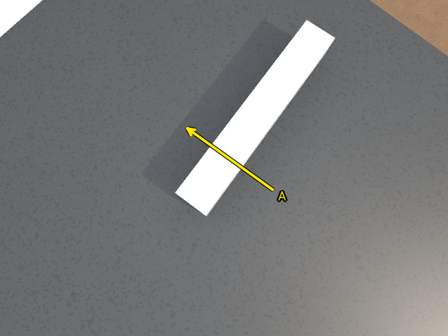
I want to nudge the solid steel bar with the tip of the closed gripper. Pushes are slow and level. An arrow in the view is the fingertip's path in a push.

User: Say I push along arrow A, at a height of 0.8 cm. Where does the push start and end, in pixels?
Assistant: From (272, 189) to (187, 128)

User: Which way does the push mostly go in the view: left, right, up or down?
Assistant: left

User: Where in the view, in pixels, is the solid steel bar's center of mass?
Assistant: (256, 117)

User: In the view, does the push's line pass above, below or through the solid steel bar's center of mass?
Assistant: Below it

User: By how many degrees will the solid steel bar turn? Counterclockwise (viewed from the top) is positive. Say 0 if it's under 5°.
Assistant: -41
